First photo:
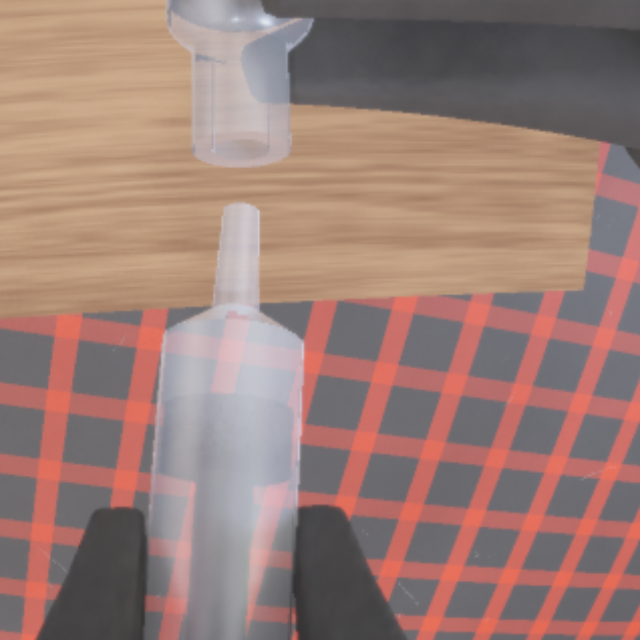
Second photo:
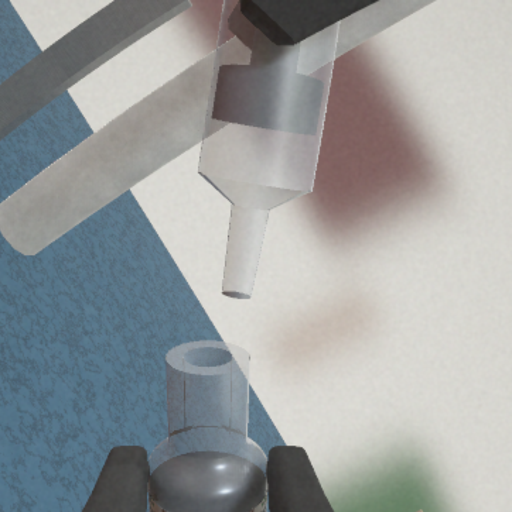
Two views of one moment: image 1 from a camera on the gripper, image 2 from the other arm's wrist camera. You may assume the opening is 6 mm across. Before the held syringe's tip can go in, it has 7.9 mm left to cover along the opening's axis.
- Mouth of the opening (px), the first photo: (241, 150)
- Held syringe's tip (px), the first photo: (241, 211)
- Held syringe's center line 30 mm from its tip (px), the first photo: (222, 519)
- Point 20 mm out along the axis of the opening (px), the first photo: (243, 338)
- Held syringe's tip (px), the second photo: (236, 295)
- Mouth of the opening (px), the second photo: (207, 356)
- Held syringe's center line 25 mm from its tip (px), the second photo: (270, 84)
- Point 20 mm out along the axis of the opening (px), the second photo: (207, 193)
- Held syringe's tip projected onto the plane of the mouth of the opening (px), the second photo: (235, 355)
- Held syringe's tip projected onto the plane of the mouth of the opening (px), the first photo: (240, 137)

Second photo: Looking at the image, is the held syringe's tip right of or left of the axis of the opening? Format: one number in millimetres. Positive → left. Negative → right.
-3

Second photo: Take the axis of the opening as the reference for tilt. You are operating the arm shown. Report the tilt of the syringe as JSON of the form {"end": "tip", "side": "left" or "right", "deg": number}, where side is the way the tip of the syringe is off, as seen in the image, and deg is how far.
{"end": "tip", "side": "left", "deg": 8}

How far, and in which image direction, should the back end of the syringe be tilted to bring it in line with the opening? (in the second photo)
8° to the left

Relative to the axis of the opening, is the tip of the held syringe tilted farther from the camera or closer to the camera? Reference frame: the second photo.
Closer

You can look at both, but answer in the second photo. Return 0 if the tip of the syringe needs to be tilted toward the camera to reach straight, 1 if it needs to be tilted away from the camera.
1
